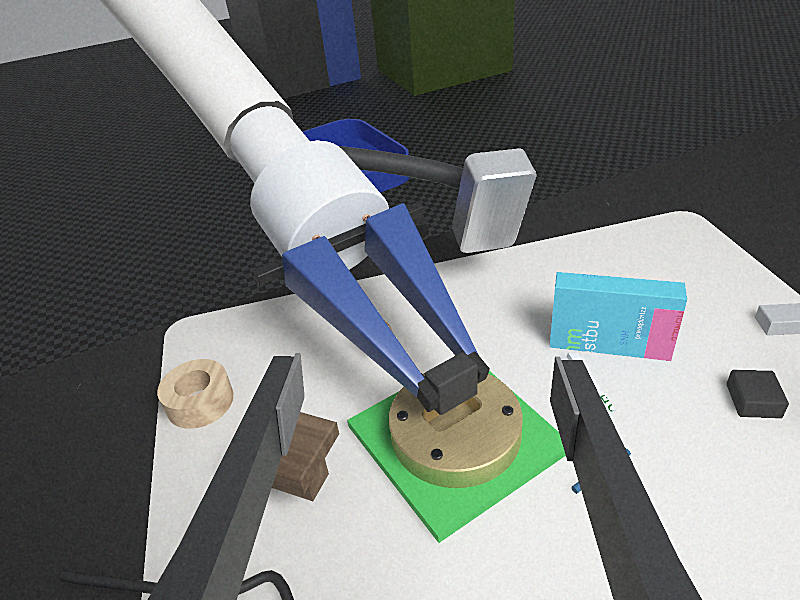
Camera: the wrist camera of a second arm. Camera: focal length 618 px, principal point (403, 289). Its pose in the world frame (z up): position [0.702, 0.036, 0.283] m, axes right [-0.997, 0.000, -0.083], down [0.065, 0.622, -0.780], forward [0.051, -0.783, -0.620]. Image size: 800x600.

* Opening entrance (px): (451, 408)
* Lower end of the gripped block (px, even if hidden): (452, 398)
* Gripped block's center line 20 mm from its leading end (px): (451, 372)
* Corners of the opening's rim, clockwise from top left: (419, 411), (462, 385), (483, 405), (438, 432)
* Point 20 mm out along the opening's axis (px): (449, 383)
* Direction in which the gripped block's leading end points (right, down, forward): [0.08, 0.78, 0.62]
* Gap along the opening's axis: 10.1 mm
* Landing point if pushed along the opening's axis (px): (453, 410)
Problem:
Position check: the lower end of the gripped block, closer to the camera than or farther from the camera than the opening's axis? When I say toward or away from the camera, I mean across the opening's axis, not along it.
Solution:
Closer
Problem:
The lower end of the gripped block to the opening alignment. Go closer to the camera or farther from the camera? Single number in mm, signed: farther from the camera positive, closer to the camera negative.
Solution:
1.8
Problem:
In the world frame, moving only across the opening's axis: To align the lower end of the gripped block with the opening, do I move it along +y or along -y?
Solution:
-y
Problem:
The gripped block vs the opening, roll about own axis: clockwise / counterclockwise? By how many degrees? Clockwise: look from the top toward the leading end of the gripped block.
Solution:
0 degrees
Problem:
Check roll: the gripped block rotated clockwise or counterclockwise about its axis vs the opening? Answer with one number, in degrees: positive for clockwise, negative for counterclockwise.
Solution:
0
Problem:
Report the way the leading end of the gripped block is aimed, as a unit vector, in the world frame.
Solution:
[0.00, 0.00, -1.00]
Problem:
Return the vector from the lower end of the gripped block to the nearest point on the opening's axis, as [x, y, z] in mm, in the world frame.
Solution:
[1.0, -1.8, 0.0]
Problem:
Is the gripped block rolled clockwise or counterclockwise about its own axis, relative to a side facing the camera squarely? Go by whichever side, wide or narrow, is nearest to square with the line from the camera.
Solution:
Counterclockwise
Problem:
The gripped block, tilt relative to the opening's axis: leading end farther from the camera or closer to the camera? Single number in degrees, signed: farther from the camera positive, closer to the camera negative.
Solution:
0
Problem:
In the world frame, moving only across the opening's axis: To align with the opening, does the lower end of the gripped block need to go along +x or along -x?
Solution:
+x
